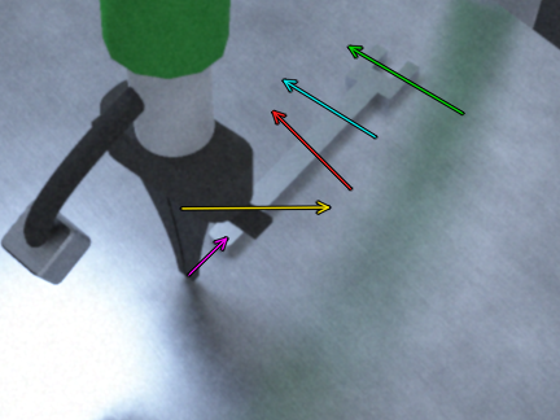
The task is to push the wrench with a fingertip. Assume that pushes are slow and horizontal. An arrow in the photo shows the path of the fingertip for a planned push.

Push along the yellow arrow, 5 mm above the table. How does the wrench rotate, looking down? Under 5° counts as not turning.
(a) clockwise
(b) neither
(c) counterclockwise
c
